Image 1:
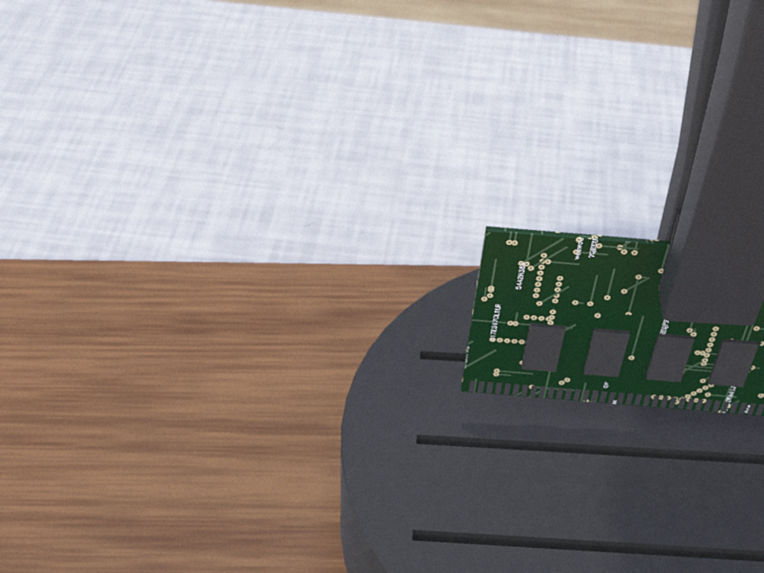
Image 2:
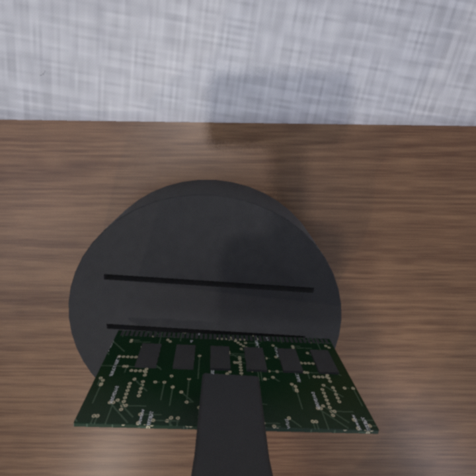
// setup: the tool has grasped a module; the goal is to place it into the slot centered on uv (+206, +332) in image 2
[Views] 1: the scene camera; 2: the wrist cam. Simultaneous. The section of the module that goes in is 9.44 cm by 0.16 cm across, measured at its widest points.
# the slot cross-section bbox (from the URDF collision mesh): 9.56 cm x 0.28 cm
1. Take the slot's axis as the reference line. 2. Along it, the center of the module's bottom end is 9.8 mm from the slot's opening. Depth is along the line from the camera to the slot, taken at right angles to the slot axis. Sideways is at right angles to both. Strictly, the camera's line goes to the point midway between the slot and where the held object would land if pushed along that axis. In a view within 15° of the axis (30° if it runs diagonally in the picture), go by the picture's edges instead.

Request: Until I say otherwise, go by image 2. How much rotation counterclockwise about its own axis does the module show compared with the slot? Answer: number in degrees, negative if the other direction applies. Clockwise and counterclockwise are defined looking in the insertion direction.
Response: 0

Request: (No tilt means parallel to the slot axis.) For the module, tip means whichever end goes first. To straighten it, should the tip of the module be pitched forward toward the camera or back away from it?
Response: The tip should be pitched forward toward the camera.

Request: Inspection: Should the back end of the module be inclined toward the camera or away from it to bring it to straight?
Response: The back end should be inclined 3° away from the camera.

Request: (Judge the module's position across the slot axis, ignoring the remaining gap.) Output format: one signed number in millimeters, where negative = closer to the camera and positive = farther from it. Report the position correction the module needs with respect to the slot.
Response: 6.0

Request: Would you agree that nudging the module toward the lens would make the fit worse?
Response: Yes

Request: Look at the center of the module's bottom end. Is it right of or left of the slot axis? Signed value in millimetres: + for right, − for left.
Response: +8.9

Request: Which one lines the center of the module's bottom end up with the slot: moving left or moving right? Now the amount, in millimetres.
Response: Left, 8.9 mm

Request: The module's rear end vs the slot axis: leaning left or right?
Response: Right
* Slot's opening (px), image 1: (622, 451)
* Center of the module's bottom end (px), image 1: (665, 406)
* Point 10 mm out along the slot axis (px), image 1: (629, 424)
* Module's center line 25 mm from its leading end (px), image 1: (690, 327)
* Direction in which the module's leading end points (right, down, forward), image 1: [-0.06, 0.74, 0.67]
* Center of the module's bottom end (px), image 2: (225, 335)
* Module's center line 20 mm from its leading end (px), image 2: (227, 366)
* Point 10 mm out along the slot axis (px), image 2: (205, 346)
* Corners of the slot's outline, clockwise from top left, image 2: (109, 323), (302, 335), (302, 340), (109, 328)
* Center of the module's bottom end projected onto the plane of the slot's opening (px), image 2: (225, 322)
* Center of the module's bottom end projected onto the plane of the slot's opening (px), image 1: (657, 432)
